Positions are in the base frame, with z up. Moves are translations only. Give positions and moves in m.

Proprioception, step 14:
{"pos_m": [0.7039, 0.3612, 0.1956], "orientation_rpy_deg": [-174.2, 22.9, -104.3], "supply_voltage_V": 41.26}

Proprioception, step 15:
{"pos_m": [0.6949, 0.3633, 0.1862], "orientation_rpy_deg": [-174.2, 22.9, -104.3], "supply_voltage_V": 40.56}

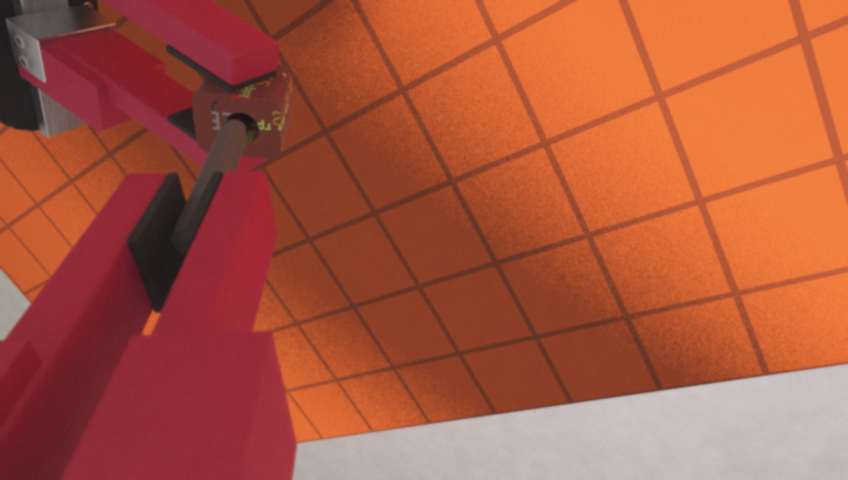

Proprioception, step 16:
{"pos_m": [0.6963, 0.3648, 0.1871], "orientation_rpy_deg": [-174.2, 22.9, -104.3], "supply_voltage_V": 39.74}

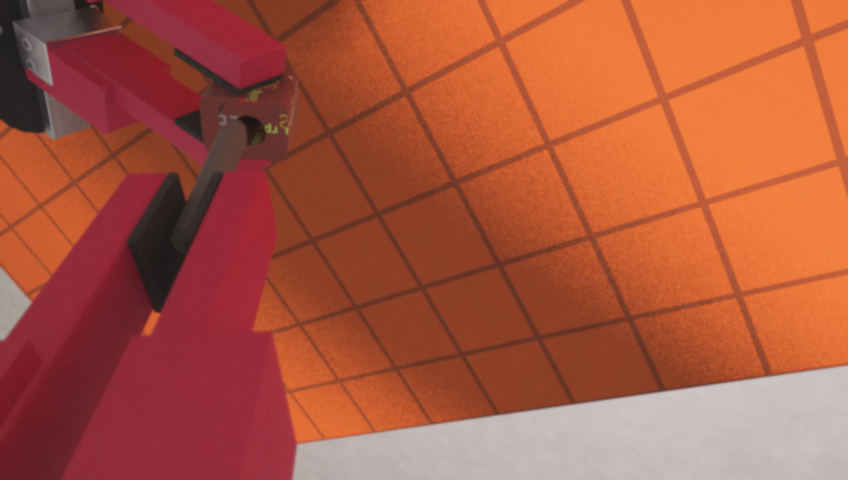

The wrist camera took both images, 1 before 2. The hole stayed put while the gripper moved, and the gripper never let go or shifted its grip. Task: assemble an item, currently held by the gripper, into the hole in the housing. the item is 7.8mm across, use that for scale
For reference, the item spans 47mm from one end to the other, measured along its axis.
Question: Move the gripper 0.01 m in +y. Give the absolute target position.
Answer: [0.6963, 0.3748, 0.1871]
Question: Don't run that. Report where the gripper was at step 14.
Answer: [0.7039, 0.3612, 0.1956]
